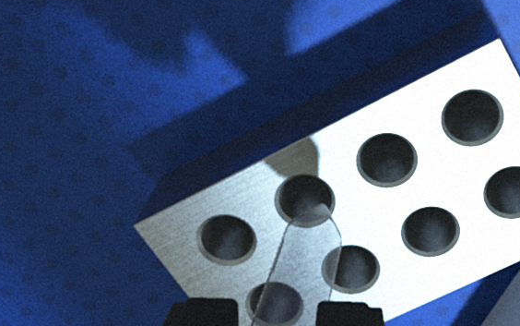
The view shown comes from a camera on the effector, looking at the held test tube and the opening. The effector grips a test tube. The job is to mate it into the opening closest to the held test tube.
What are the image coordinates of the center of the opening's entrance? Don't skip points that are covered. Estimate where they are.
(305, 201)
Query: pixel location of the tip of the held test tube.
(321, 209)
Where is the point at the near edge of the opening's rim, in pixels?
(308, 177)
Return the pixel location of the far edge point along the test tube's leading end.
(320, 215)
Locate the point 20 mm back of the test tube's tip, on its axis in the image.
(307, 258)
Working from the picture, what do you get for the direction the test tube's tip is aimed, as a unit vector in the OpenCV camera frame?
[0.09, -0.33, 0.94]
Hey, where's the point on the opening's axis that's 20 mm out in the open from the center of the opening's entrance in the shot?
(298, 245)
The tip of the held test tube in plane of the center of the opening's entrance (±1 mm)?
no
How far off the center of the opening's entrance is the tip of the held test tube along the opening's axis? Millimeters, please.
10 mm
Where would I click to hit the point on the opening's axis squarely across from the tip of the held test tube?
(301, 222)
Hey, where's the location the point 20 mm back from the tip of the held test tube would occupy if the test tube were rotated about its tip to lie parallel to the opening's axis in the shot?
(315, 257)
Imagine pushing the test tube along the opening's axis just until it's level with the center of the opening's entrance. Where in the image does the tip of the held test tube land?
(323, 189)
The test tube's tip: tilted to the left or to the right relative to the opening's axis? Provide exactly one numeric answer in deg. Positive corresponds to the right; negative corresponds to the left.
5.4
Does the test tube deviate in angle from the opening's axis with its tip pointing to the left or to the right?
right
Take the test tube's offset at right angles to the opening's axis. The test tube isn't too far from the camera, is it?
No, it isn't.
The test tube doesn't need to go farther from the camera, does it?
Yes, it does.
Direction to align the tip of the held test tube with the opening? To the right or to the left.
left
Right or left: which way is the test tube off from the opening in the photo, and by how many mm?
Right, 5 mm
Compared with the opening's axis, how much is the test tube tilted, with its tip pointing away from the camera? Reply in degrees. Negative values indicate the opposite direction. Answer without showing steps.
-1.3
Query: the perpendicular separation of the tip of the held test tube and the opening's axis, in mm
6
